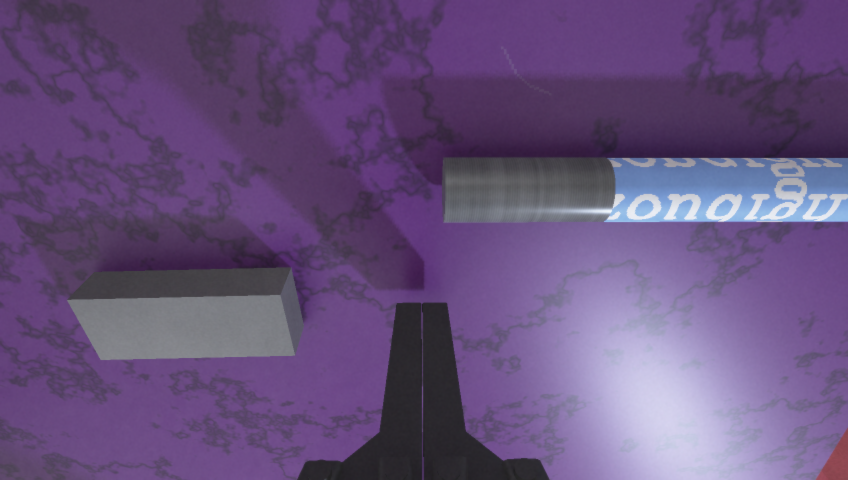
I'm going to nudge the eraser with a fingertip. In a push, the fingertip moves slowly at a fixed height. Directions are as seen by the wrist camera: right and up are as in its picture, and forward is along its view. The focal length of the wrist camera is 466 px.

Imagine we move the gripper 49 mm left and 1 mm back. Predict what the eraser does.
It slides along with almost no turn.

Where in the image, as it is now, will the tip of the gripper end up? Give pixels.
[258, 316]

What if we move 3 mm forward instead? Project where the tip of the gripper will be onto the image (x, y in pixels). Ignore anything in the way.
[421, 315]

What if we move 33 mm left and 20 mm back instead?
[292, 329]
